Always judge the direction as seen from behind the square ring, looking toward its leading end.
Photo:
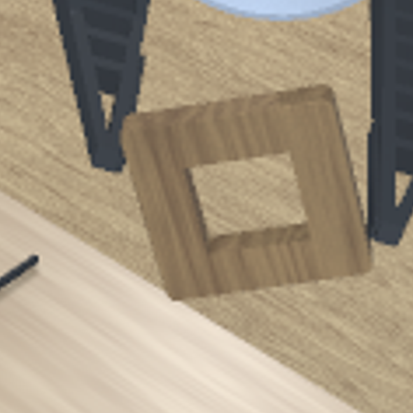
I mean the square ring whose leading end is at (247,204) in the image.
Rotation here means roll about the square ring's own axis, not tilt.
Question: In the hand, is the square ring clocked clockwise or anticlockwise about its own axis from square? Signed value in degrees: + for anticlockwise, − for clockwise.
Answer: -28.3
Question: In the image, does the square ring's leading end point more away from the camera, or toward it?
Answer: Toward
